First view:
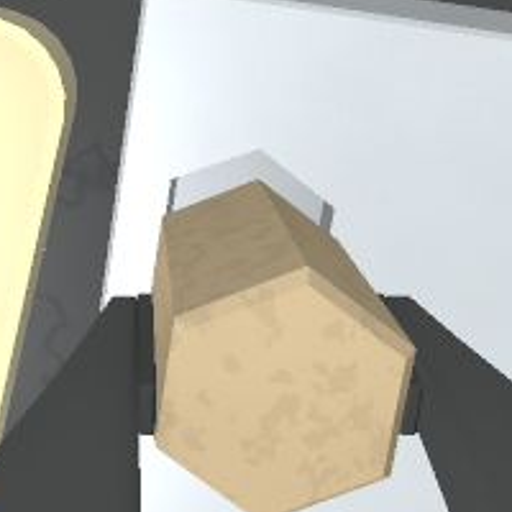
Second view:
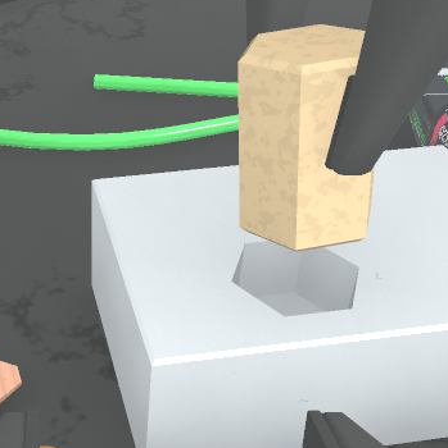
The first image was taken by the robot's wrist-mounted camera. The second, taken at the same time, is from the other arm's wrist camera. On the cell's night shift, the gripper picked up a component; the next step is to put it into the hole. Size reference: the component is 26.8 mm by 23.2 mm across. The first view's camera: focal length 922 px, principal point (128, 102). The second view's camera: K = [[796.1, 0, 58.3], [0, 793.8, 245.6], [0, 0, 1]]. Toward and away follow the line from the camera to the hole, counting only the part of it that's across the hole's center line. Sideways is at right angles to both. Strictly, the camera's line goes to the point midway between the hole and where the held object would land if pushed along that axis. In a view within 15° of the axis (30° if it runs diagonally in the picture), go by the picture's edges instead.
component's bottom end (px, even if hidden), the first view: (240, 273)
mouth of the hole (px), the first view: (244, 237)
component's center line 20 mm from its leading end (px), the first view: (262, 335)
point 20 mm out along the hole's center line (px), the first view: (238, 294)
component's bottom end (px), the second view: (305, 221)
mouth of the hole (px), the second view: (295, 274)
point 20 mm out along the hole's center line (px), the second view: (311, 194)
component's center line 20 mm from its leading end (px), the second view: (309, 126)
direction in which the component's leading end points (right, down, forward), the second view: [0.12, 0.86, 0.49]
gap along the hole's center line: 1.37 cm
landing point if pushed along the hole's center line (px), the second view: (294, 274)
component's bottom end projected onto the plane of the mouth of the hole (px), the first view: (244, 236)
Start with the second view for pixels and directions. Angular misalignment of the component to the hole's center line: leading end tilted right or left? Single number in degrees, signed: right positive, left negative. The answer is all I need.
7.9
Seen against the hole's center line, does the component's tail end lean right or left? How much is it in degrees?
left, 7.9°
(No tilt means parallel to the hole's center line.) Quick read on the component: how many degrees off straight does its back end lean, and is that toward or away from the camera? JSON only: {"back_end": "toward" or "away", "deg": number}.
{"back_end": "away", "deg": 5.5}
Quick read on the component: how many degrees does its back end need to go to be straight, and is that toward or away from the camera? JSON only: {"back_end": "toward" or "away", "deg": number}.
{"back_end": "toward", "deg": 5.5}
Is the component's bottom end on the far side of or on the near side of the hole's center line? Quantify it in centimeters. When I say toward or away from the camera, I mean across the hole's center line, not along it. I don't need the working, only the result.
near side, 0.01 cm
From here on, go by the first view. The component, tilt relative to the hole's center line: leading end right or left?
left
